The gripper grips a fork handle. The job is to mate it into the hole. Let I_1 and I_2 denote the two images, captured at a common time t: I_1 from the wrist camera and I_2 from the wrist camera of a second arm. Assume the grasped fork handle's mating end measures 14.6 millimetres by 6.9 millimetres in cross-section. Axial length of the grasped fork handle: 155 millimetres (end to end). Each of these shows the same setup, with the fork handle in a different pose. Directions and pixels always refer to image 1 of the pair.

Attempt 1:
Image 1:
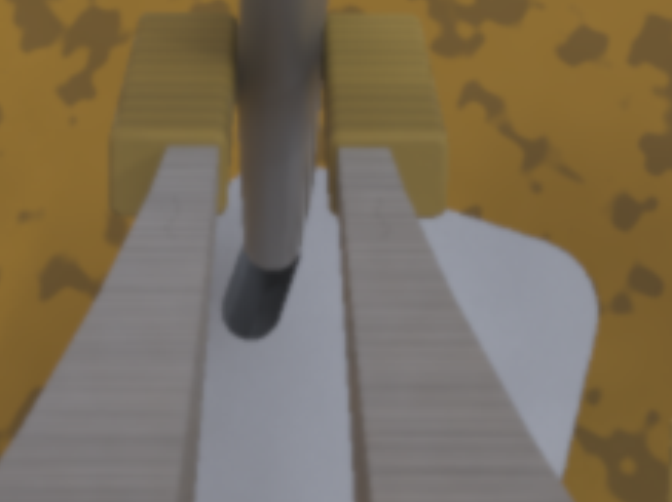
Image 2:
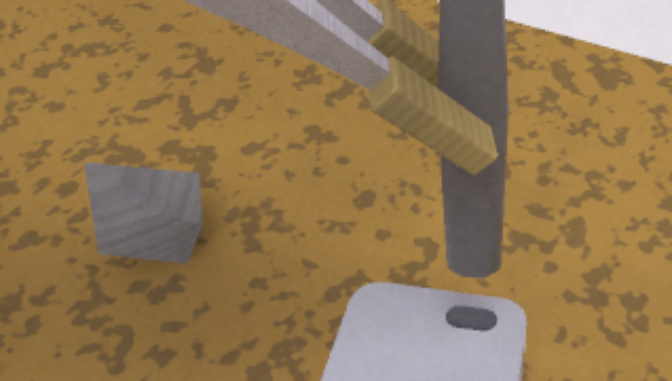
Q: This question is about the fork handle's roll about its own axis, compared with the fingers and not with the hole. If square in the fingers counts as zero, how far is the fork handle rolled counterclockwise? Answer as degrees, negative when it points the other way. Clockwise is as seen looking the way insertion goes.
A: -12

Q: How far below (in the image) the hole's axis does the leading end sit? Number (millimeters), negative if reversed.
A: -0.5
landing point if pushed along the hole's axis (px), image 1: (291, 275)
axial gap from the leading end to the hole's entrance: 28.3 mm

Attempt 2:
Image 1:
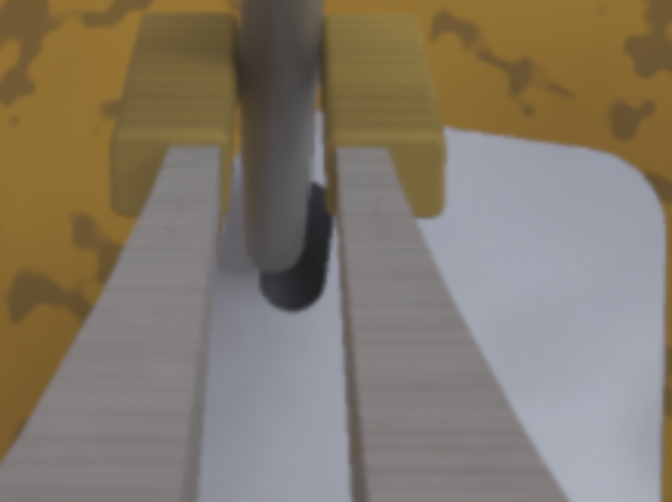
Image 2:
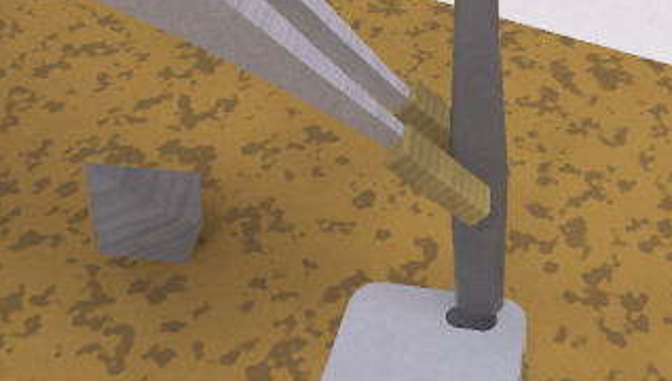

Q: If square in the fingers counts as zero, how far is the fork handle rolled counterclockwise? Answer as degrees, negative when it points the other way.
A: -8

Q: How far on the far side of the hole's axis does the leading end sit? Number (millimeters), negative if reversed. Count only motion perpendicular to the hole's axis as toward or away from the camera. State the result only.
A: 2.5
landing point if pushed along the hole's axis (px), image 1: (278, 222)
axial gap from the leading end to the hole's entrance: 1.4 mm

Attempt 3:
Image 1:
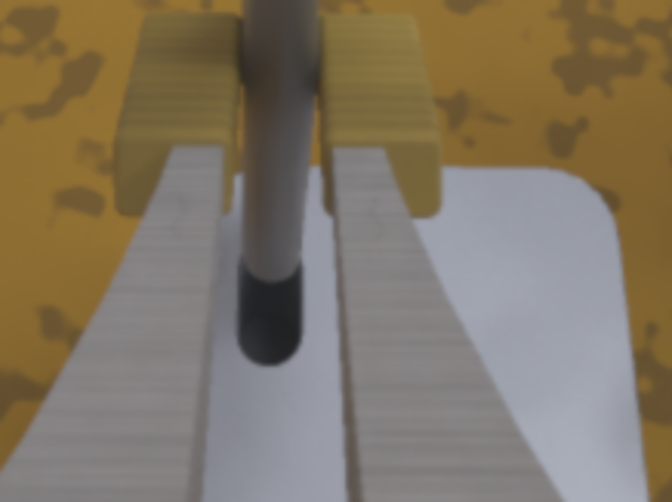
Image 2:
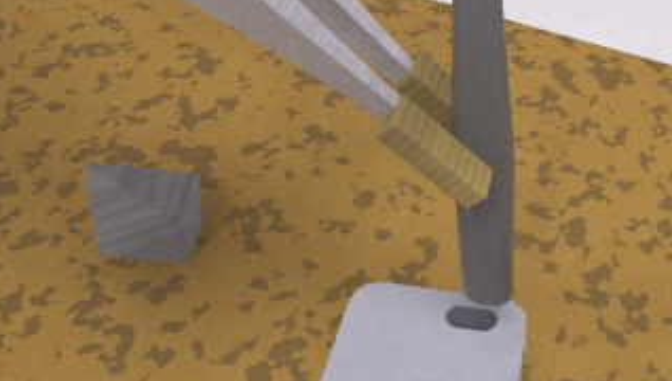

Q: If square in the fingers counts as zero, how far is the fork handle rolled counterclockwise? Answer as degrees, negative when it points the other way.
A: 1

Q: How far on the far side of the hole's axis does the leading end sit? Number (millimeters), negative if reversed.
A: 5.3
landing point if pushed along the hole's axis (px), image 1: (271, 256)
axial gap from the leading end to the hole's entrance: 10.9 mm
